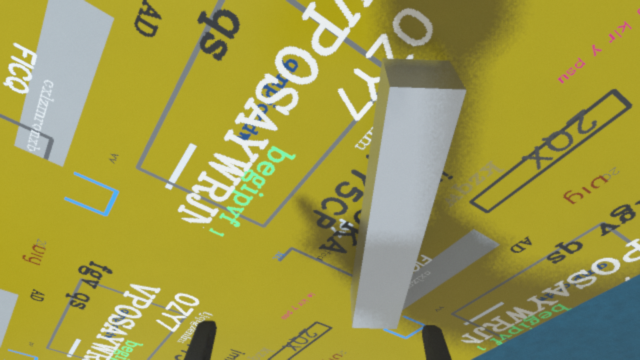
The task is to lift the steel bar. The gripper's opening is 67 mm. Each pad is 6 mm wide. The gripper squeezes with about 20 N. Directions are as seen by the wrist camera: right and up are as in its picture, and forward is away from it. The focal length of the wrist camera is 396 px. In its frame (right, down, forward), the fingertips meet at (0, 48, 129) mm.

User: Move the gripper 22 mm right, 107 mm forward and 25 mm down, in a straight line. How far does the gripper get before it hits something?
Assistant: All the way

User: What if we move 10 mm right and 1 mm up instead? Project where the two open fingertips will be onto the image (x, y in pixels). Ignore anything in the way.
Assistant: (246, 322) and (452, 326)

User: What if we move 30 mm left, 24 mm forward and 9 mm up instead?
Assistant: (155, 278) and (328, 282)

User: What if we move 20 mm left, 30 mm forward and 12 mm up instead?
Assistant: (185, 267) and (352, 270)

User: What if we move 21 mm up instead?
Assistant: (216, 258) and (422, 262)
